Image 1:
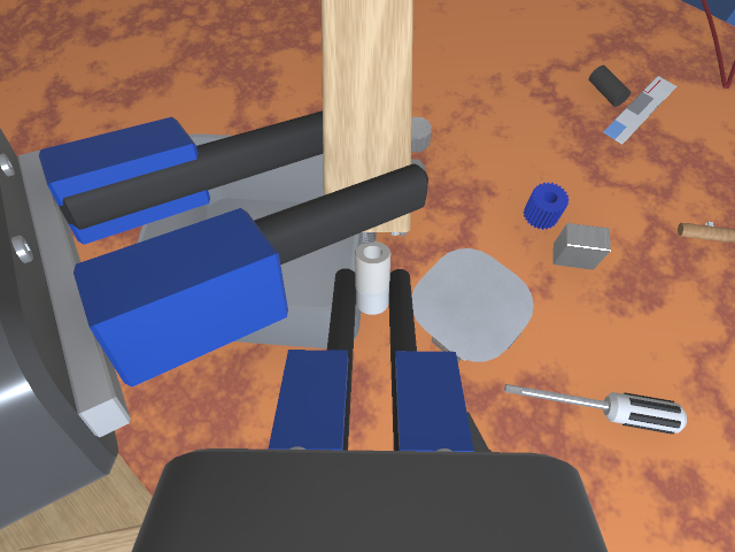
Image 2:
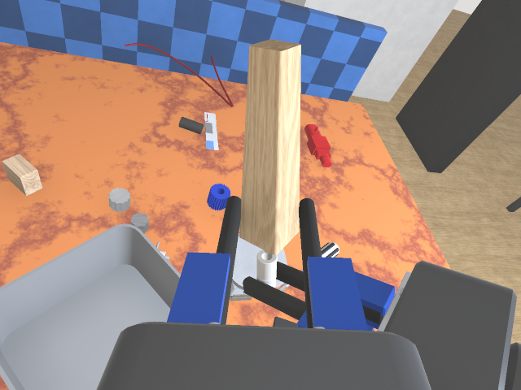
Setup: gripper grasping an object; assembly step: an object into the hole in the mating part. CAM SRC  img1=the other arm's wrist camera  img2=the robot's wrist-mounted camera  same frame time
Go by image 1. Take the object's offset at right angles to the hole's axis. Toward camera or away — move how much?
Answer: 2.5 mm away from the camera.
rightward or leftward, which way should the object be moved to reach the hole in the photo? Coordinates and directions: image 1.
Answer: rightward
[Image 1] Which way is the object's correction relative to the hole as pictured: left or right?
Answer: Right
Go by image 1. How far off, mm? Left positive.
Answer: 1.8 mm
